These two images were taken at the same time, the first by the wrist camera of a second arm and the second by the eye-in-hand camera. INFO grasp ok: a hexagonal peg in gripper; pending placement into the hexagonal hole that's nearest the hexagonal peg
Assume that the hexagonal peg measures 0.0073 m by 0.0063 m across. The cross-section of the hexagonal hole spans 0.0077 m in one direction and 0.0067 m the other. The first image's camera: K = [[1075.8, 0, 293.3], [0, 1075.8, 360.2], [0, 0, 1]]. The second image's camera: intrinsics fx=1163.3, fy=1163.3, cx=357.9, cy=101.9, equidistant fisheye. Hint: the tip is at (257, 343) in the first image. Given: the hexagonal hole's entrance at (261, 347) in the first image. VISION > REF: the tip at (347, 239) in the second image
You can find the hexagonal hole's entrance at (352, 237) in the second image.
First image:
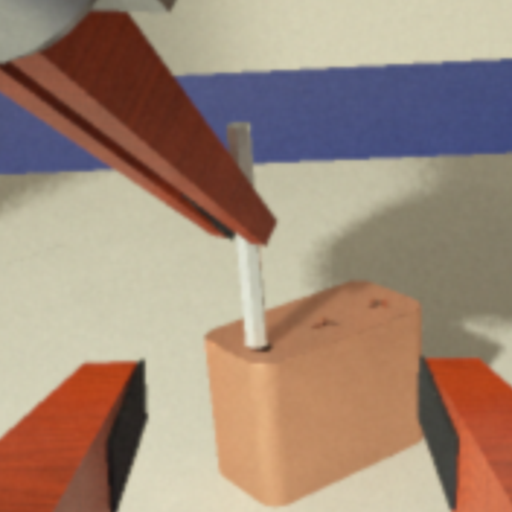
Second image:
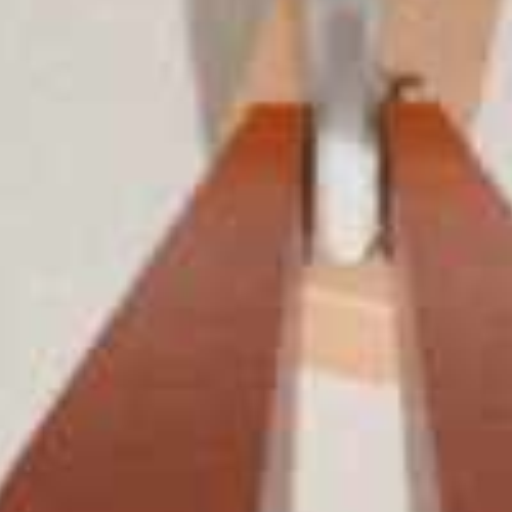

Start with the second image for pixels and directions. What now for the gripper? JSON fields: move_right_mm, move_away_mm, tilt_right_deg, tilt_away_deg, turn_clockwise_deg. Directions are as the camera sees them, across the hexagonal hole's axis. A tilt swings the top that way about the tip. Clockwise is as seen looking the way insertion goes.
{"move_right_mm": 0.9, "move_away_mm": 0.9, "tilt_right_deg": 0, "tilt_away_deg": 0, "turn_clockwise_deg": 16}

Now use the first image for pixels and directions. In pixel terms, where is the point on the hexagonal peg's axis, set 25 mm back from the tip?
(250, 270)

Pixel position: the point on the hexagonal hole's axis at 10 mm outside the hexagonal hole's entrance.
(258, 318)

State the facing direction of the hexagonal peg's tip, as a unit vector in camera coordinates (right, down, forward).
[0.06, 0.90, 0.43]

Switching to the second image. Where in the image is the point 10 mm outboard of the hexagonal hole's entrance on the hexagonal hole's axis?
(352, 214)

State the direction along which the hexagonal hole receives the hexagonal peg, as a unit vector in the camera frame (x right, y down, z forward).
[0.00, 0.45, 0.90]

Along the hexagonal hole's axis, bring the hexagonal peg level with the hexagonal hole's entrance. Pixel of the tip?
(347, 243)

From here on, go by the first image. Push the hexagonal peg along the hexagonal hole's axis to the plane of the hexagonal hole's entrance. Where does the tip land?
(257, 347)

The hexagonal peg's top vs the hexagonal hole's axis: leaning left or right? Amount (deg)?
0 deg
